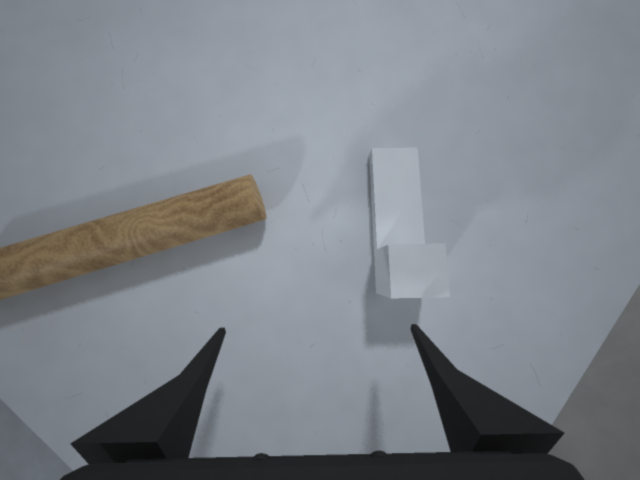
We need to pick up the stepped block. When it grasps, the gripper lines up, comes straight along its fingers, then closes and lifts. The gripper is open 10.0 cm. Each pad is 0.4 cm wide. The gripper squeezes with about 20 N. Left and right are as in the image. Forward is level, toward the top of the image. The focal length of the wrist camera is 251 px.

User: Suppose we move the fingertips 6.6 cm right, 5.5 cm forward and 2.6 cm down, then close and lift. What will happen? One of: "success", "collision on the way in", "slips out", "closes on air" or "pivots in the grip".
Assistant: success

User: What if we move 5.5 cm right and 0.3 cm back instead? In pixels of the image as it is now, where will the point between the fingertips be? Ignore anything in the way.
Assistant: [420, 334]

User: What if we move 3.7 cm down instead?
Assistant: [318, 316]

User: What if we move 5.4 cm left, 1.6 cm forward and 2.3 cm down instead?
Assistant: [233, 294]

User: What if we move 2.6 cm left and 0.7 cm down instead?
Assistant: [272, 325]

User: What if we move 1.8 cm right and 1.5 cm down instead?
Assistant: [348, 322]

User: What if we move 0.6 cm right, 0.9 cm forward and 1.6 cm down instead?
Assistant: [327, 306]
